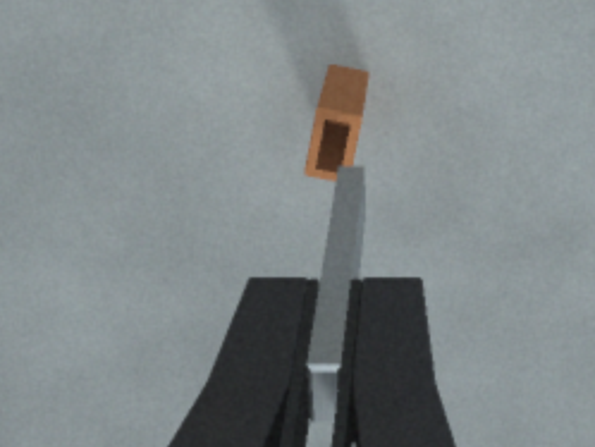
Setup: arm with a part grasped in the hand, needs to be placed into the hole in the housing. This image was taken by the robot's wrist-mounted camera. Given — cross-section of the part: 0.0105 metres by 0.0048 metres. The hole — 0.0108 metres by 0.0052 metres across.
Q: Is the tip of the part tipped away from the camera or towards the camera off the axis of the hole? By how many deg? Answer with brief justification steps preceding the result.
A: If it were straight, the part would be seen about 24° from end-on
It's seen about 31° from end-on
Its back end leans 31 - 24 = 7° away from the camera, so its tip points towards the camera
Answer: Towards, 7 degrees
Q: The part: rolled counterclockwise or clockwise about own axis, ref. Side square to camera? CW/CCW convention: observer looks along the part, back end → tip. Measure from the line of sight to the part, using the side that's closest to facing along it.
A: Counterclockwise
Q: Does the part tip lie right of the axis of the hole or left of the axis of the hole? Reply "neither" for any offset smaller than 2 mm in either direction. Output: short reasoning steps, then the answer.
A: Tip at (352, 188), hole at (332, 146)
Gap along the axis ≈ 10.1 mm
Pushed straight in, it lands at (355, 167)
Its miss has a component of 26.4 px right
Scale that way ≈ 5.07 px/mm
Offset = 26.4 / 5.07 = 5.2 mm
Answer: Right
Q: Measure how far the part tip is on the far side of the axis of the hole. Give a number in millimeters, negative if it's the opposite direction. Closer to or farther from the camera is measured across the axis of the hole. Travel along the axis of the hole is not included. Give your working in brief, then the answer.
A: Tip at (352, 188), hole at (332, 146)
Gap along the axis ≈ 10.1 mm
Pushed straight in, it lands at (355, 167)
Its miss has a component of 16.5 px away from the camera
Scale that way ≈ 4.68 px/mm
Offset = 16.5 / 4.68 = 3.5 mm
Answer: 3.5
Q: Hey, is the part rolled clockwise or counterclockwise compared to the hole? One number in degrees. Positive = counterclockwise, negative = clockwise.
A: 12
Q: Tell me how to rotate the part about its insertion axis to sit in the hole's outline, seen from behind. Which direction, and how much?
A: Clockwise, 12 degrees
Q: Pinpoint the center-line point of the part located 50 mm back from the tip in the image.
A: (330, 360)
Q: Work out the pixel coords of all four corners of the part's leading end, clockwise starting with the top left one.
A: (342, 167), (361, 167), (362, 208), (344, 208)
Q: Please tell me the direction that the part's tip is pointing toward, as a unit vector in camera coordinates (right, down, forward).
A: [0.00, -0.43, 0.90]
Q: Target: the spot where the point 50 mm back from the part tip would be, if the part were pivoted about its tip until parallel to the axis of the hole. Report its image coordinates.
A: (331, 326)
